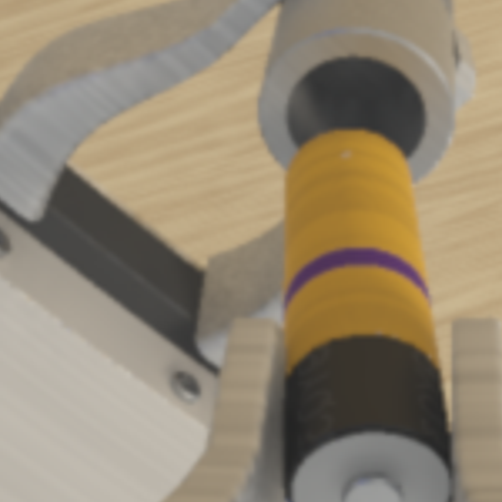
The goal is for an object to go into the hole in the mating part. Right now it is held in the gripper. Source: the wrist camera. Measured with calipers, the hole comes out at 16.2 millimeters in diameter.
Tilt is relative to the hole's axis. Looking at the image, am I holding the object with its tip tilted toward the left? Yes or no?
Yes

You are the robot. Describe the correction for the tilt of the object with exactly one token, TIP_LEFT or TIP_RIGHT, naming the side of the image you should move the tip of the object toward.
TIP_RIGHT

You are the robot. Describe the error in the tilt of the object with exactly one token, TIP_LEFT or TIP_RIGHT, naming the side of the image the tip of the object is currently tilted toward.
TIP_LEFT

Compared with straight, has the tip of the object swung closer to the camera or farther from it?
farther

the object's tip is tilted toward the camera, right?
no

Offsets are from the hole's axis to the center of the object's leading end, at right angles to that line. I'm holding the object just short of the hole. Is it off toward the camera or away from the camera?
It's off away from the camera.

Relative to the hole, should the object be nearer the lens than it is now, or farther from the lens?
Nearer

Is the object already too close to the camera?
No
